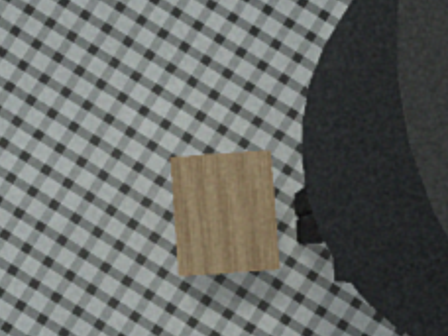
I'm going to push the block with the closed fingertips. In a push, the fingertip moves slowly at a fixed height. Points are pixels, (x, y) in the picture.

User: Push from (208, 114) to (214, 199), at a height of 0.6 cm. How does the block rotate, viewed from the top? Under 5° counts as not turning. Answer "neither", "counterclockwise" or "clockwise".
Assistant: neither
